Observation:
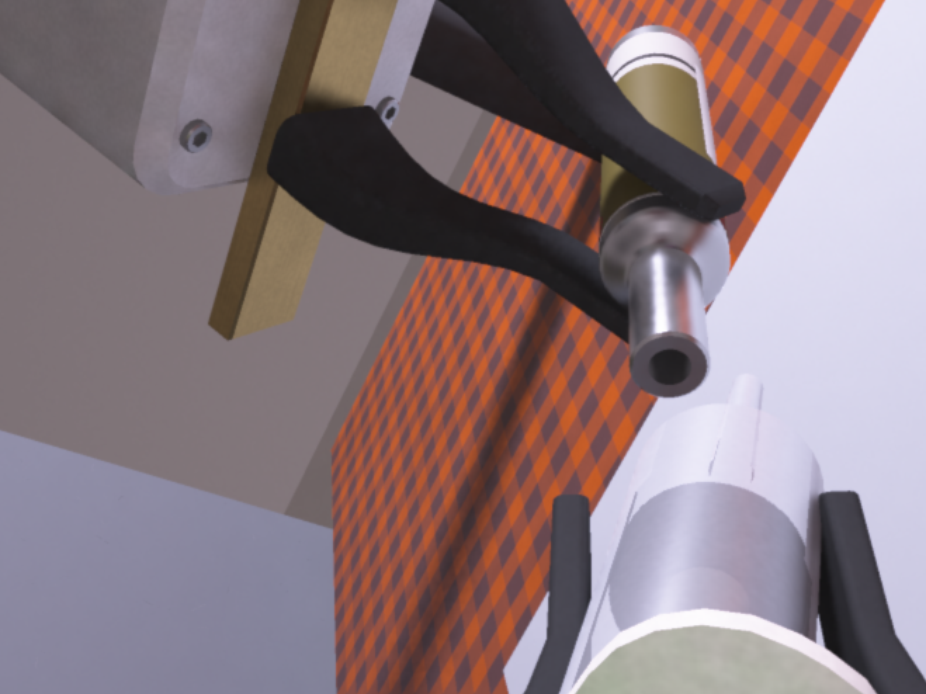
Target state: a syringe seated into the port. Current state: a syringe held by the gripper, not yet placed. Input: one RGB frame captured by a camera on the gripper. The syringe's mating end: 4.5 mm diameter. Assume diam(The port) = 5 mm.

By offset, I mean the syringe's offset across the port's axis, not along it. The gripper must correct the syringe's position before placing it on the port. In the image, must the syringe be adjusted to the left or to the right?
To the left
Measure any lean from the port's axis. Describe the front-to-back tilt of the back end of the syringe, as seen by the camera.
Leaning toward the camera
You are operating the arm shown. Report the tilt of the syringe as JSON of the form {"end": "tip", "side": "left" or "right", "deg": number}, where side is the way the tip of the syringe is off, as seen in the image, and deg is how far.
{"end": "tip", "side": "right", "deg": 9}
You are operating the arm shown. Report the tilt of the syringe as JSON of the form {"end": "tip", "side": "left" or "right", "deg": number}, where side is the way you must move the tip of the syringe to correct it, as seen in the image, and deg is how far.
{"end": "tip", "side": "left", "deg": 9}
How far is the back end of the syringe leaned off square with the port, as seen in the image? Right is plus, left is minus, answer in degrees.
-9°
